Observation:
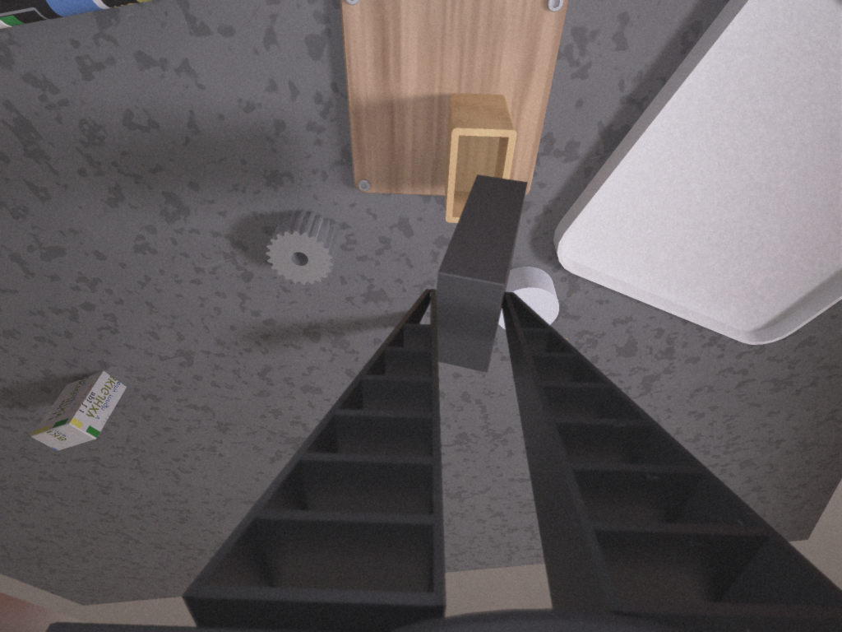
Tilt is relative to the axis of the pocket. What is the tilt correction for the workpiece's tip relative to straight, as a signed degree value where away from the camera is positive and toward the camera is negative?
-4°
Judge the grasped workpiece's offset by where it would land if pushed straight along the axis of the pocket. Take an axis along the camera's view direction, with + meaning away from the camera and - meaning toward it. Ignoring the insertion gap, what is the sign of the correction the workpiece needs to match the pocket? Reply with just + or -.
-
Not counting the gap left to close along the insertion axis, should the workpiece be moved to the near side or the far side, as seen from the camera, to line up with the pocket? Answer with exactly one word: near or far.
near
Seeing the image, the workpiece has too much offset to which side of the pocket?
The right
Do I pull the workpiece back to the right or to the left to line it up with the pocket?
left
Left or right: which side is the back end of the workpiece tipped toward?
Left
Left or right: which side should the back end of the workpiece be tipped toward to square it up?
Right
